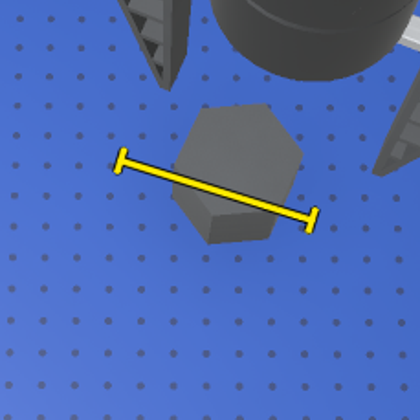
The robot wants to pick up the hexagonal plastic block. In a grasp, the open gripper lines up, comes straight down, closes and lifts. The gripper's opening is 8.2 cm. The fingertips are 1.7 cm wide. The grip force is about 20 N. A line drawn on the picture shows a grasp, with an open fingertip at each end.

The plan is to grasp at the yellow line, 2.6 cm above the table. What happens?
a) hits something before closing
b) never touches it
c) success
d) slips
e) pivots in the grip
c
